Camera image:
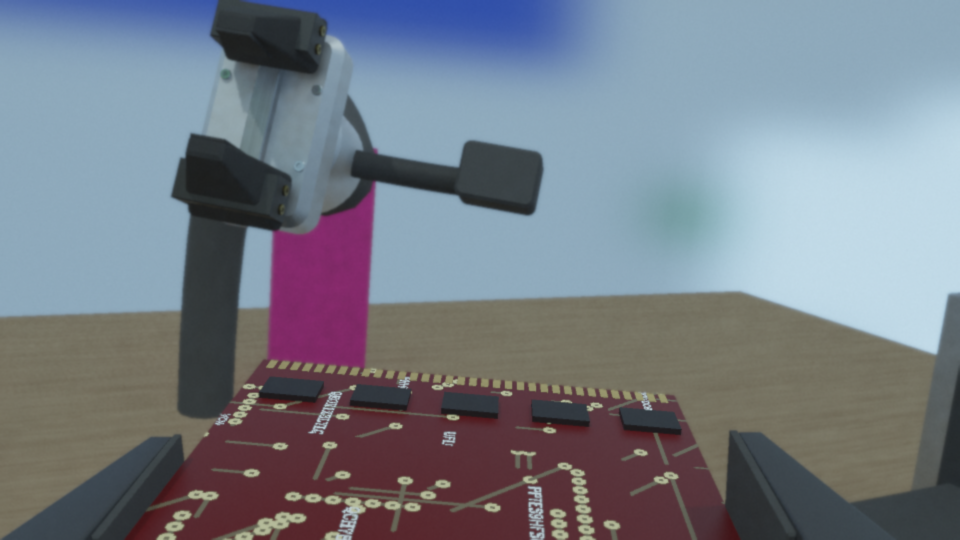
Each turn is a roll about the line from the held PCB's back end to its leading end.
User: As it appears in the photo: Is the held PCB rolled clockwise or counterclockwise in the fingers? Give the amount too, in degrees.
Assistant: 5.8° clockwise
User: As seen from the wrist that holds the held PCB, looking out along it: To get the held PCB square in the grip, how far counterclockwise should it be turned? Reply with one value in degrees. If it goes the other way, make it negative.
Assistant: +5.8
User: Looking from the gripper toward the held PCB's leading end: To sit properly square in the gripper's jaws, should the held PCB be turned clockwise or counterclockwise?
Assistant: counterclockwise
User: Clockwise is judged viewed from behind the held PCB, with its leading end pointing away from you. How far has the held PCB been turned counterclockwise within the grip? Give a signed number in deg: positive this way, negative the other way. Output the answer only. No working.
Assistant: -5.8
